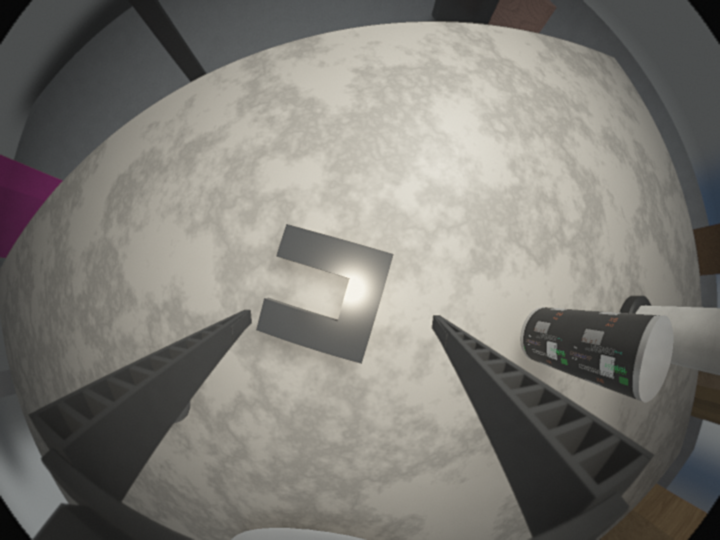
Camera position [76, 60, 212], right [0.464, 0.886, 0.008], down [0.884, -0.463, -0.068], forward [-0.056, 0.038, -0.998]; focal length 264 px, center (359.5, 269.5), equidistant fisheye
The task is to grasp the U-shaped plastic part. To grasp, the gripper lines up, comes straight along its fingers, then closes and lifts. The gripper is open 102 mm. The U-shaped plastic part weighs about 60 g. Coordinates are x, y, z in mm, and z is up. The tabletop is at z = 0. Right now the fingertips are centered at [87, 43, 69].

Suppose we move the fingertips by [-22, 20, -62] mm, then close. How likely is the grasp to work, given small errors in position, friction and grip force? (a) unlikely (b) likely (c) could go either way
b
